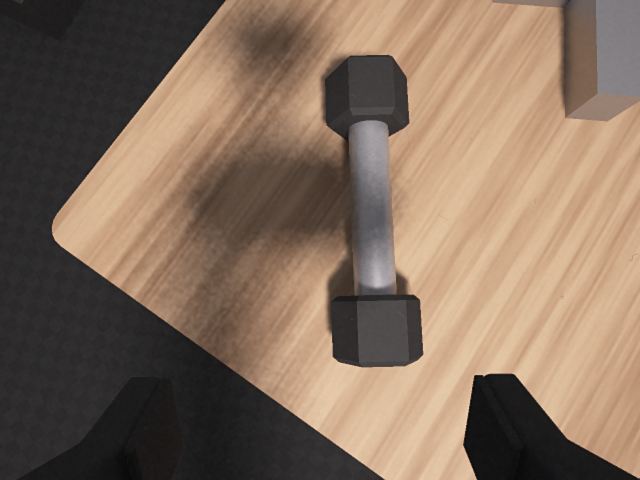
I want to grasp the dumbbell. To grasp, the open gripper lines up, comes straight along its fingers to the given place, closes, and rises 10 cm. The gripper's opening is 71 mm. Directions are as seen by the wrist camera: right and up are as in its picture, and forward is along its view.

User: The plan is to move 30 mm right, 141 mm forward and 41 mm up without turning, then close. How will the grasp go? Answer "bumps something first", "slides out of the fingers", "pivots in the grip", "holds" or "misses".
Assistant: holds

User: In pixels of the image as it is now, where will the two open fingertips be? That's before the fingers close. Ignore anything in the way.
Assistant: (311, 243) and (430, 241)

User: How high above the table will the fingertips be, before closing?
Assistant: 16 mm

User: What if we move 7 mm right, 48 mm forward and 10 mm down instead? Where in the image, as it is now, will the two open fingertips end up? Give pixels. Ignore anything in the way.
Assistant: (242, 383) and (438, 381)

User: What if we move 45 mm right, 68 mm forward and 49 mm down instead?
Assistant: (343, 459) and (514, 458)
